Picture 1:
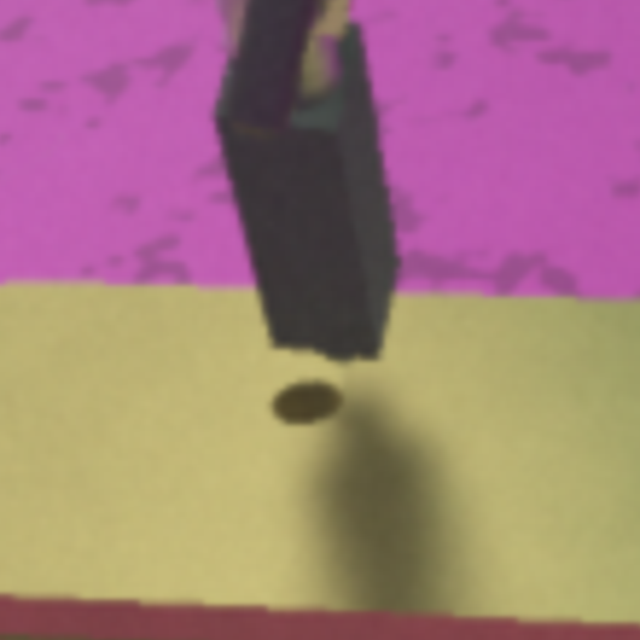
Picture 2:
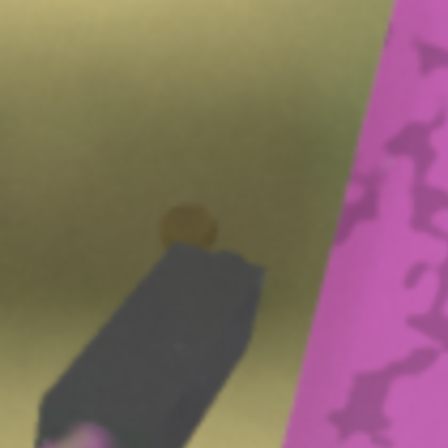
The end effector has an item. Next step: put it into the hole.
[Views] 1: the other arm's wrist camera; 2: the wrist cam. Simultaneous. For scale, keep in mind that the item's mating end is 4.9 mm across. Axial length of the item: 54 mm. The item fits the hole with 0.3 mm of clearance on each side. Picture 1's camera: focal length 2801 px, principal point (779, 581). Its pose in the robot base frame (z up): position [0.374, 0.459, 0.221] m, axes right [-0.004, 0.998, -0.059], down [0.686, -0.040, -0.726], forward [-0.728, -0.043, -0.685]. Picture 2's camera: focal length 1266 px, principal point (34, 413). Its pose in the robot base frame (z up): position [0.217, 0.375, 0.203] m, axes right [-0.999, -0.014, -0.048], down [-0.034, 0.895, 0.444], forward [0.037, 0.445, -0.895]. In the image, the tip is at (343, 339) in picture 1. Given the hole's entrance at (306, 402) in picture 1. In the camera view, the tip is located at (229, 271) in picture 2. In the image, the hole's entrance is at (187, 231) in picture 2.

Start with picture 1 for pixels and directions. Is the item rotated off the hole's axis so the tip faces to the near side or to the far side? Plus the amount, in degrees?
22° to the far side
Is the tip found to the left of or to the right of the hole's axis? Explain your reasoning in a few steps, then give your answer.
Tip at (343, 339), hole at (306, 402)
Gap along the axis ≈ 2.9 mm
Pushed straight in, it lands at (350, 368)
Its miss has a component of 49.3 px right
Scale that way ≈ 12.97 px/mm
Offset = 49.3 / 12.97 = 3.8 mm
Answer: Right
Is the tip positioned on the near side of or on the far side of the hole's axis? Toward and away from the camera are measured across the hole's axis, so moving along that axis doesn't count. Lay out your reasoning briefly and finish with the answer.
Picture 1: tip at (343, 339), hole at (306, 402)
Picture 2: tip at (229, 271), hole at (187, 231)
Let g be the gap along the axis, d the offset away from picture 1's camera, and s the offset to the right in picture 1
s ≈ 3.8 mm
In picture 1 it looks 4.2 mm out along the axis: 0.79 g + 0.62 d - 0.01 s = 4.2
In picture 2 it looks 3.1 mm across the axis (right is positive): 1.0 d + 0.01 s = 3.1
Solving: g = 3.0 mm, d = 3.1 mm
Answer: Far side
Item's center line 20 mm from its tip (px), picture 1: (314, 198)
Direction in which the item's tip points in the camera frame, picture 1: [-0.04, 0.43, 0.90]
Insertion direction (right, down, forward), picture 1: [0.06, 0.73, 0.68]
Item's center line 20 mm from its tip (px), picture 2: (159, 367)
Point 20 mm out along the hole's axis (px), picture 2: (202, 308)
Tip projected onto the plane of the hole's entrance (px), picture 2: (226, 261)
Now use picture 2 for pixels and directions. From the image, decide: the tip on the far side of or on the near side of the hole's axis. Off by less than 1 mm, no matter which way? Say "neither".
Far side
